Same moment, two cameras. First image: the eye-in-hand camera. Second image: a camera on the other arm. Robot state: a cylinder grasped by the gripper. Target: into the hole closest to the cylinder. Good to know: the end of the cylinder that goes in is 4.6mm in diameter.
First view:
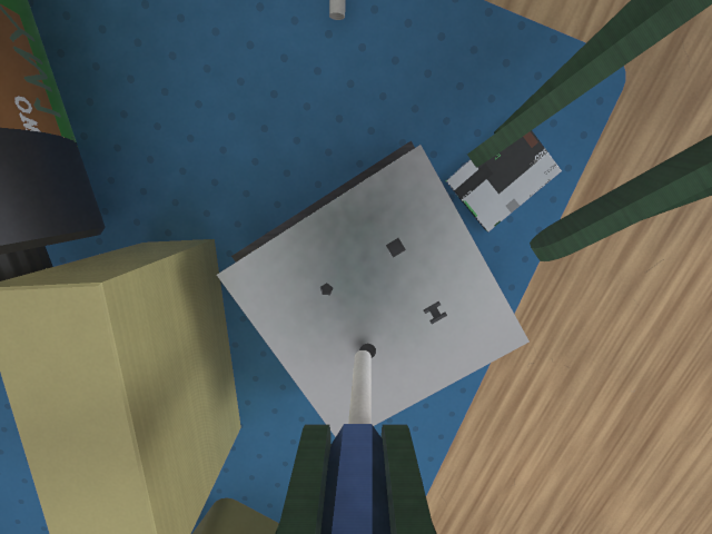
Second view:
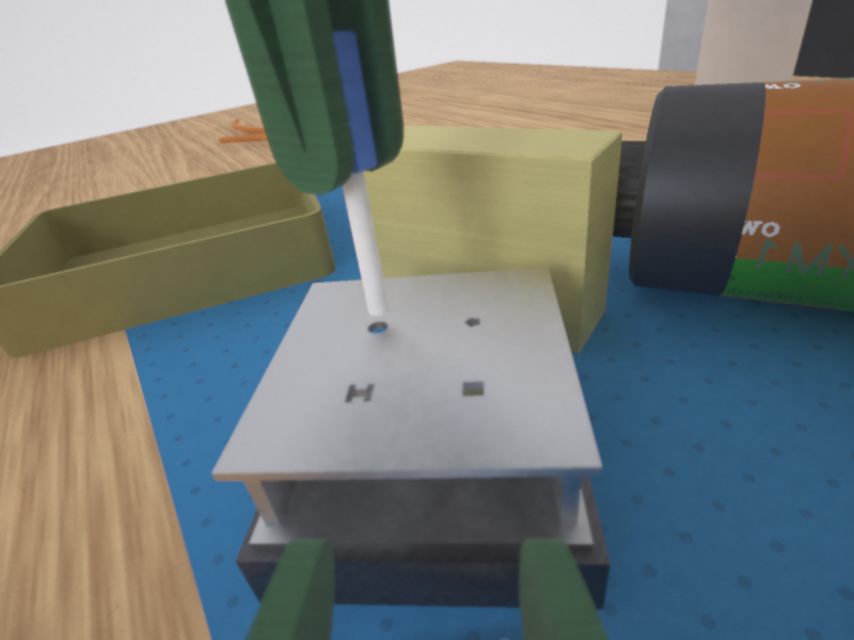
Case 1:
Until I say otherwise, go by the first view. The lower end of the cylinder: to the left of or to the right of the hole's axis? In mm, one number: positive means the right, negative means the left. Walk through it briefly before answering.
Leading end at (362, 357), hole at (367, 351)
Gap along the axis ≈ 3.6 mm
Pushed straight in, it lands at (362, 351)
Its miss has a component of 5.2 px to the left
Scale that way ≈ 3.52 px/mm
Offset = 5.2 / 3.52 = 1.5 mm
Answer: -1.5

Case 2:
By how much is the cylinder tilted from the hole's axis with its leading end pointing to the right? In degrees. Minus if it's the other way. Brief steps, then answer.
Leading end at (362, 357)
30 mm back along its center line: (358, 436)
If it were straight, that would be at (365, 431)
The difference has a component of 7.1 px to the left
At about 5.2 px/mm, that's 7.1 / 5.2 = 1.4 mm
Its tail end leans asin(1.4 / 30) = 3° that way, so its leading end points to the right
Answer: 3

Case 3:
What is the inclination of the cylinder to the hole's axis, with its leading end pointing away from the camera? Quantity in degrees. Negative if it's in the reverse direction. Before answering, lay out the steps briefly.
Leading end at (362, 357)
30 mm back along its center line: (358, 436)
If it were straight, that would be at (365, 431)
The difference has a component of 4.7 px further from the camera
At about 4.51 px/mm, that's 4.7 / 4.51 = 1.0 mm
Its tail end leans asin(1.0 / 30) = 2° that way, so its leading end points nearer to the camera
Answer: -2

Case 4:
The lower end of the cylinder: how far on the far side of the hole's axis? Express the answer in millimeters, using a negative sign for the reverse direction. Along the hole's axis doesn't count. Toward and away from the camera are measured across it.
0.1

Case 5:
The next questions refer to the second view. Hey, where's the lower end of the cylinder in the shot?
(378, 310)

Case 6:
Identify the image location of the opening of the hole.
(377, 327)

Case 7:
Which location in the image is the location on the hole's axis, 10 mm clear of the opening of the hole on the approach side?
(369, 289)

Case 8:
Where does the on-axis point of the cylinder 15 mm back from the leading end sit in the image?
(366, 248)

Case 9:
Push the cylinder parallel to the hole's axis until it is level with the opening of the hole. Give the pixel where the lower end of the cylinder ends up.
(381, 323)
